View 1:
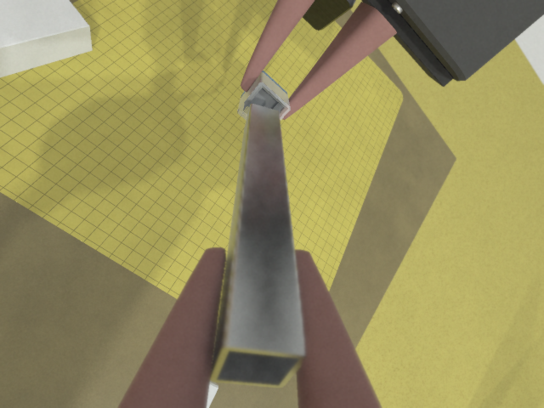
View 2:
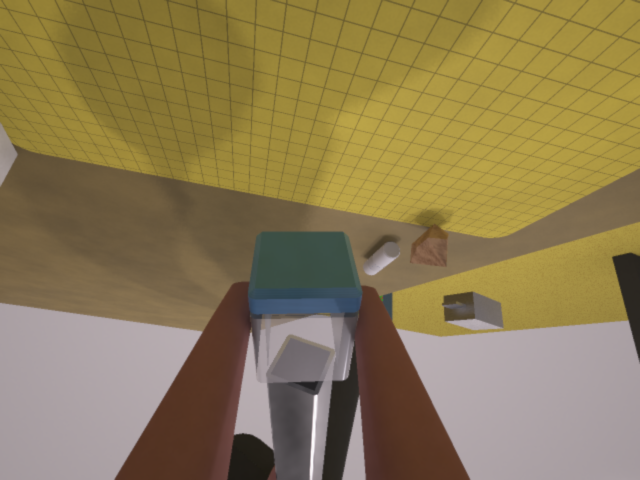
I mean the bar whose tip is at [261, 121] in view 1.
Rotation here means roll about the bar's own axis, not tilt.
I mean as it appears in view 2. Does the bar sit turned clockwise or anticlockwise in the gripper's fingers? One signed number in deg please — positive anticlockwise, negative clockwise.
13
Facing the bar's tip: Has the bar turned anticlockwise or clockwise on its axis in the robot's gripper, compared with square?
anticlockwise
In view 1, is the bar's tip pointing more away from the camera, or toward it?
away
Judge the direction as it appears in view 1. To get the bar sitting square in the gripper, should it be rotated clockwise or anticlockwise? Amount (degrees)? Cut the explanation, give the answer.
13° anticlockwise
